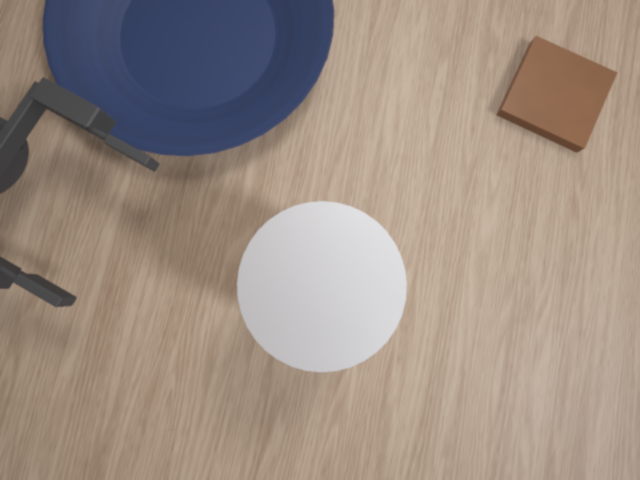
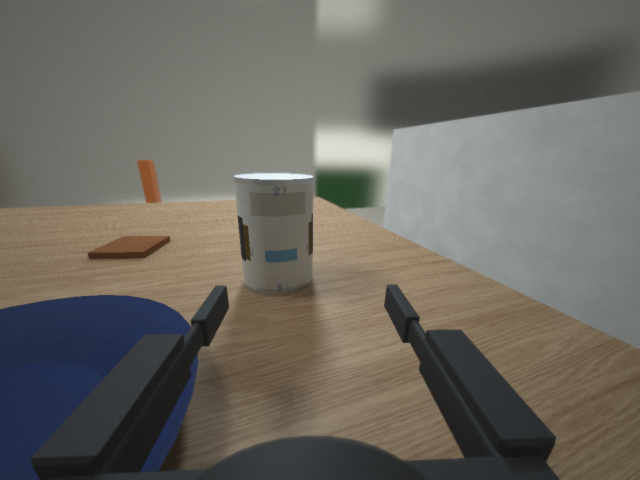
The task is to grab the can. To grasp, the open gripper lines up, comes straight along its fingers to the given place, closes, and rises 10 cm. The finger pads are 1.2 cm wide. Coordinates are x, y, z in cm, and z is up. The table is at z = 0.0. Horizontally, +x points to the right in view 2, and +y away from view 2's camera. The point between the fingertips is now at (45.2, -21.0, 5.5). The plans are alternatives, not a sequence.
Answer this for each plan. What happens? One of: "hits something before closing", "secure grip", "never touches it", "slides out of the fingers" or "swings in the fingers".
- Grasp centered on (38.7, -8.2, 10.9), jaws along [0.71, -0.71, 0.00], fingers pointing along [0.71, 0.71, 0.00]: hits something before closing
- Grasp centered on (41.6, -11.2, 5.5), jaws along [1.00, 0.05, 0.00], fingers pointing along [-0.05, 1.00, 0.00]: slides out of the fingers
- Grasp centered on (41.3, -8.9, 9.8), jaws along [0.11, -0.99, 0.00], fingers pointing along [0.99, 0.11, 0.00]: secure grip
